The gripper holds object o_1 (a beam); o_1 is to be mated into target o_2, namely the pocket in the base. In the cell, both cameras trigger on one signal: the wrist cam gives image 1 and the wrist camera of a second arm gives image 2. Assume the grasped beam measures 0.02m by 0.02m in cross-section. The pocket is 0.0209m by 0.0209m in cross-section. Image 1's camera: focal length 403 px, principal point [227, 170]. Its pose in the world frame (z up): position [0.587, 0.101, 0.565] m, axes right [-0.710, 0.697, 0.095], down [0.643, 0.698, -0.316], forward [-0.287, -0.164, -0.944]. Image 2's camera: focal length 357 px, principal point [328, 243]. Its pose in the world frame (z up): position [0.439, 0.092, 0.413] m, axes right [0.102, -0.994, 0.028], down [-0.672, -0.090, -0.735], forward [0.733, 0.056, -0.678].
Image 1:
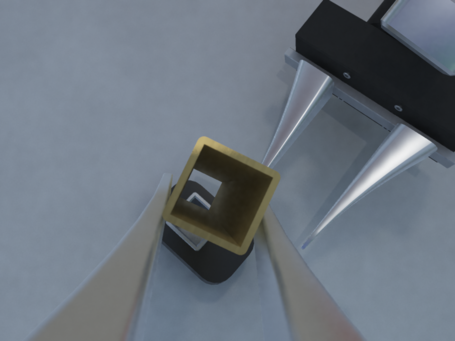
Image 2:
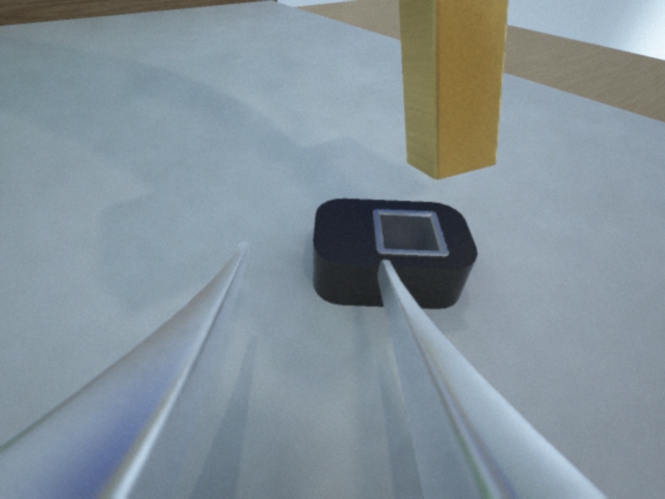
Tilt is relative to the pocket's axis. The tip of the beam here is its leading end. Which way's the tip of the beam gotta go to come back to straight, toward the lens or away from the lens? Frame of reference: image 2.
Away
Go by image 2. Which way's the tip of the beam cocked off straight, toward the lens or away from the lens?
Toward
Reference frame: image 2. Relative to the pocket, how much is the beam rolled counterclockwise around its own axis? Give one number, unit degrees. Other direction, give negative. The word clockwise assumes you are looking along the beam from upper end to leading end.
17
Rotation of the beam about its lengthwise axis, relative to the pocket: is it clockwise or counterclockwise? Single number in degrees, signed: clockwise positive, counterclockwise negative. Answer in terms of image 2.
-17
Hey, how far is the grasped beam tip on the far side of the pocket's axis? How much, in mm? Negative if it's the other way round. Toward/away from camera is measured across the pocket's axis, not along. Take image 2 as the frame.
-6
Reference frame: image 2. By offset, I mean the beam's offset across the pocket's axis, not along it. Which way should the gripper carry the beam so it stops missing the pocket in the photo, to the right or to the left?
It should carry it to the left.
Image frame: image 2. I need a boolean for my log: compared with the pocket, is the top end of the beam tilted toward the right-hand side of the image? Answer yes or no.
no
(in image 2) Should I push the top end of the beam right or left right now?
Right
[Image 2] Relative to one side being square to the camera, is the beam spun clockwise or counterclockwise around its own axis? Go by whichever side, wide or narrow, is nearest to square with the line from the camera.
Counterclockwise
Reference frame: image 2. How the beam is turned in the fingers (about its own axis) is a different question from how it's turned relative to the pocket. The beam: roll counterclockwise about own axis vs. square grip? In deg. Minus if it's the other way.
-18
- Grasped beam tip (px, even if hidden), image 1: [201, 189]
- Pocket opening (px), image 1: [196, 220]
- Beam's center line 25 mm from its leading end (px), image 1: [202, 190]
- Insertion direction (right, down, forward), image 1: [-0.09, 0.32, 0.94]
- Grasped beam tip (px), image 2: [449, 163]
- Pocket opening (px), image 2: [408, 230]
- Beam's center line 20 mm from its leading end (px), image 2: [449, 95]
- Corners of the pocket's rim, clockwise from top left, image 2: [380, 213], [430, 215], [440, 249], [384, 247]
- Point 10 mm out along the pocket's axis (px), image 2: [413, 210]
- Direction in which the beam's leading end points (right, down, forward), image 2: [0.16, 0.85, 0.50]
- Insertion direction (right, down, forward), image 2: [-0.03, 0.73, 0.68]
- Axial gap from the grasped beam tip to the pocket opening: 35 mm
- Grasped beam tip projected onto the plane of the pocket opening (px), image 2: [425, 245]
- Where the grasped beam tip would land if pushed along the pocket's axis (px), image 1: [199, 205]
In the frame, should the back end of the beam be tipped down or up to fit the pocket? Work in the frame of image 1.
up
